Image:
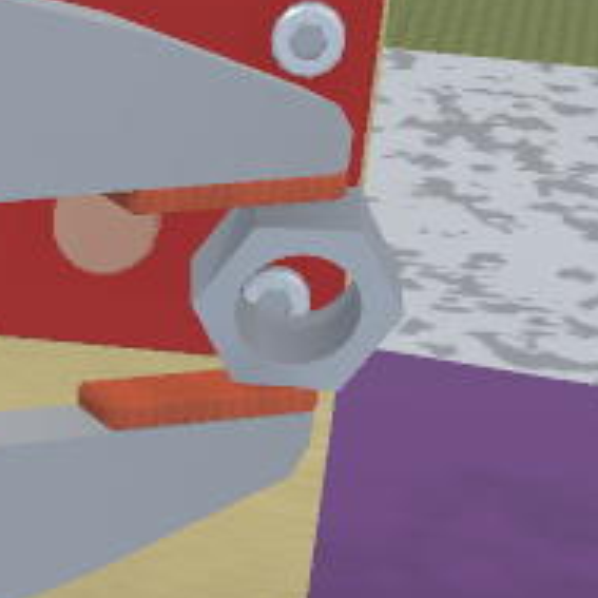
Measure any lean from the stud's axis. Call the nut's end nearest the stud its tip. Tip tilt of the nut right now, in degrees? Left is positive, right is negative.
+6.7°
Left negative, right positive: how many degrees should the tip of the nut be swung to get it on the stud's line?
6.7°
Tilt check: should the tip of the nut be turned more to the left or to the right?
right
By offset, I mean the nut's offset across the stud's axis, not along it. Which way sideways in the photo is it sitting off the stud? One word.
right
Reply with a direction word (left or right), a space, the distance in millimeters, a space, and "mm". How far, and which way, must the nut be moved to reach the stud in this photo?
left 14.1 mm
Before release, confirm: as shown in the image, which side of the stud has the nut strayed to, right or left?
Right
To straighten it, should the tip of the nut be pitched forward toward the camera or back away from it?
The tip should be pitched back away from the camera.
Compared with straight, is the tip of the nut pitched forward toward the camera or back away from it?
The tip is pitched forward toward the camera.
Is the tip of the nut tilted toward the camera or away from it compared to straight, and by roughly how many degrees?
Toward the camera, 12.4°
